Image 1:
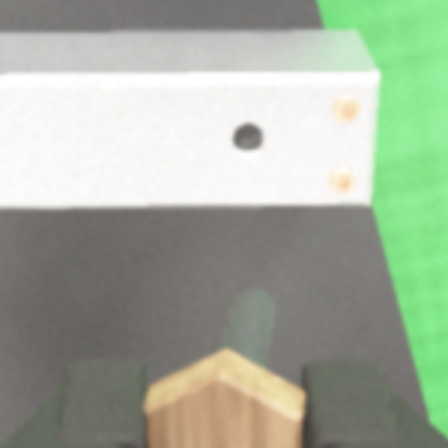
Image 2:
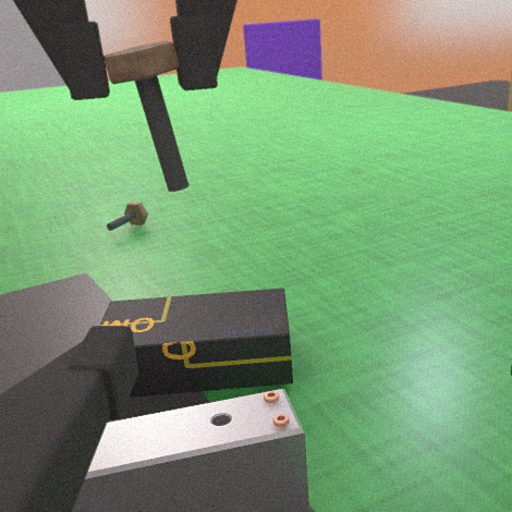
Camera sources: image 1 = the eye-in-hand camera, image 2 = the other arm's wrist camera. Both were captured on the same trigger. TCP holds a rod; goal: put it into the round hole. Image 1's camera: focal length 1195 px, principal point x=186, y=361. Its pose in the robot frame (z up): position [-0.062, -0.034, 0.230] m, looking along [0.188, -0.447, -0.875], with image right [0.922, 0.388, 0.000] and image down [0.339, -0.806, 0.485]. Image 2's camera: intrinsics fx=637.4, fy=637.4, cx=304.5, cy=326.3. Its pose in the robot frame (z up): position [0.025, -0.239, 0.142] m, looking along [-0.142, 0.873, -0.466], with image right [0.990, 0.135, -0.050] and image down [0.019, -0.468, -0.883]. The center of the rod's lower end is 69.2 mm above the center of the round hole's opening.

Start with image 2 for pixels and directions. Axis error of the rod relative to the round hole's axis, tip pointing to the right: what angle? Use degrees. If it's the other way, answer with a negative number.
8
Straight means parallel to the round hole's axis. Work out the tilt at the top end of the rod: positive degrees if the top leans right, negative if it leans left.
-8°
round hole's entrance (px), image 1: x=248, y=139
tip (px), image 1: x=253, y=308
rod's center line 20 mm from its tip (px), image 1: x=235, y=391
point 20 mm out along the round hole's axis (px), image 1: x=253, y=180
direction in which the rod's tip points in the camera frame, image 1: [0.14, -0.48, 0.87]
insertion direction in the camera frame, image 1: [0.00, -0.49, 0.87]
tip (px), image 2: x=178, y=187
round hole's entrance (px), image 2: x=221, y=419
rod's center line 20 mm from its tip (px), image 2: x=153, y=104
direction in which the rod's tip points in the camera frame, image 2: [0.19, 0.85, 0.49]
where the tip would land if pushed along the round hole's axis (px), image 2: x=211, y=417
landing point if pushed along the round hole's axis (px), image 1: x=233, y=128
